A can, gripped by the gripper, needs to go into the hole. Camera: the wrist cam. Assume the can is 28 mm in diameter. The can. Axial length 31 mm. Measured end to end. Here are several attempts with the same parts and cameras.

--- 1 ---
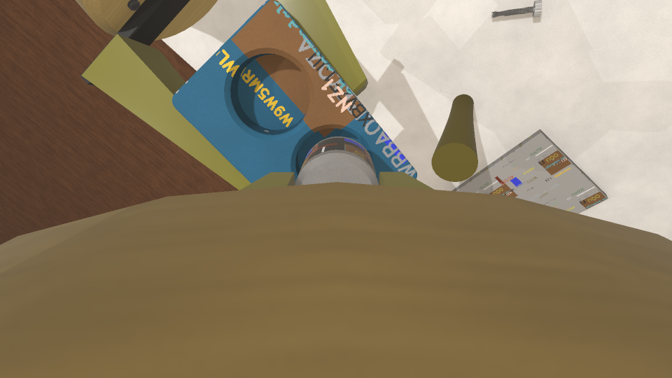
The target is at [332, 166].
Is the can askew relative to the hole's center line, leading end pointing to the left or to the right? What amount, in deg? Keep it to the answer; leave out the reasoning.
3° right
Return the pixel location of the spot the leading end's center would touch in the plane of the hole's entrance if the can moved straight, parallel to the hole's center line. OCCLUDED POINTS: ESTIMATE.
[337, 161]

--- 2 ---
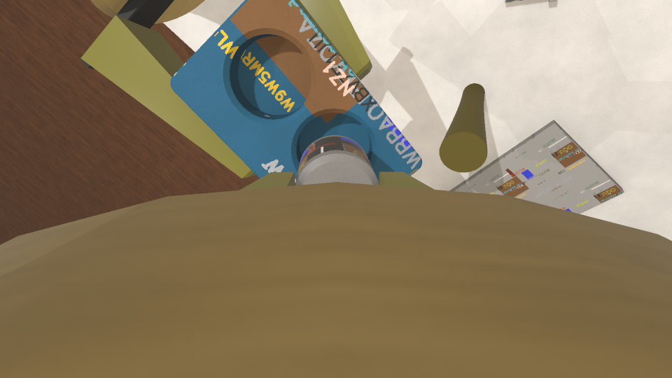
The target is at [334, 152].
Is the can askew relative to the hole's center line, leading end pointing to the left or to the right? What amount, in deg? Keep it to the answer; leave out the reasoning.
2° left
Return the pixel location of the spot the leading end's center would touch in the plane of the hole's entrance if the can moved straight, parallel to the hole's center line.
[334, 161]

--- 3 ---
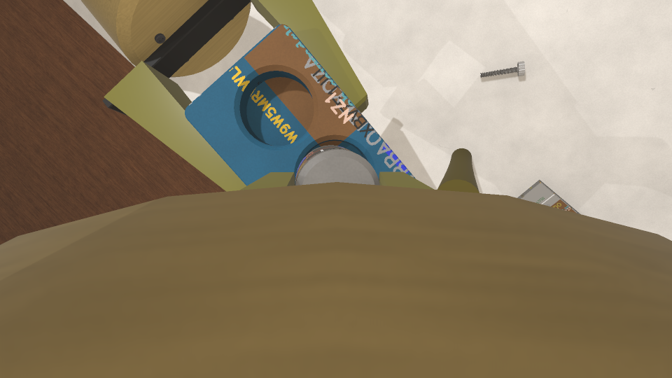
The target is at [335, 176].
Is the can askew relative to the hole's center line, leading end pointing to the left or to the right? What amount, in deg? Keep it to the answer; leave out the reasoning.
5° left
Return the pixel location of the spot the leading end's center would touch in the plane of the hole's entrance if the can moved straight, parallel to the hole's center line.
[330, 177]

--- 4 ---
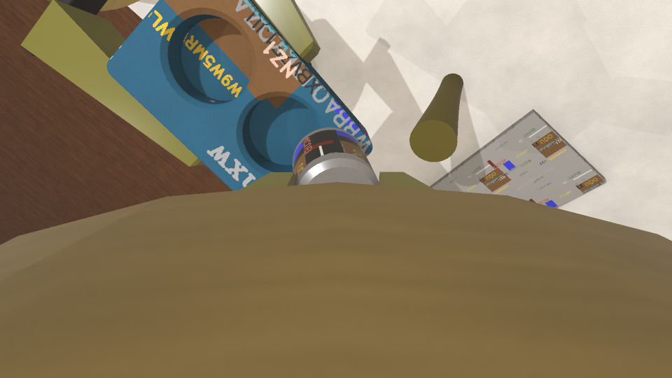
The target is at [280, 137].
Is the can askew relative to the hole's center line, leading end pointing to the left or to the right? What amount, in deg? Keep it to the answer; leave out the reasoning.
8° left
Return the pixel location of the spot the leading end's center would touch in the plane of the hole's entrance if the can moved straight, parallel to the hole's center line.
[328, 153]

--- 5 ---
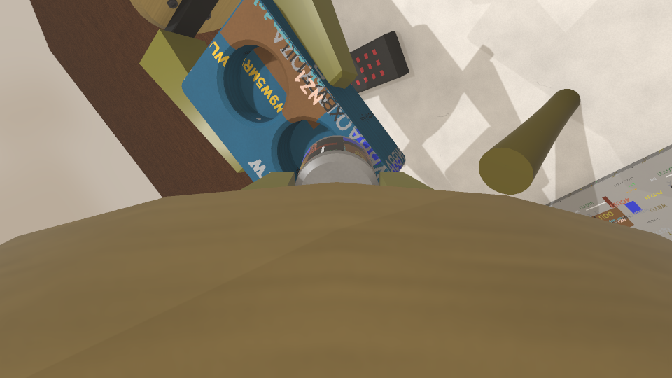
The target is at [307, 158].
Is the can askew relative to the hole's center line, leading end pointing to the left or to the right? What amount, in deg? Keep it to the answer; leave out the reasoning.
22° left
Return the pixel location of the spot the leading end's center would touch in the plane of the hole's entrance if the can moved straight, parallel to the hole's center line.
[343, 163]

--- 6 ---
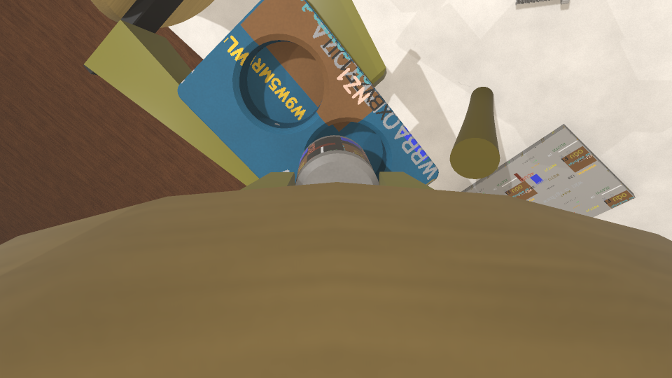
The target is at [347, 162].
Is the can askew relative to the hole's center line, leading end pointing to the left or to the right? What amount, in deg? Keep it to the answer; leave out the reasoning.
3° left
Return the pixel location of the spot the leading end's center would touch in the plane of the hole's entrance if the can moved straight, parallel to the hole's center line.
[333, 166]
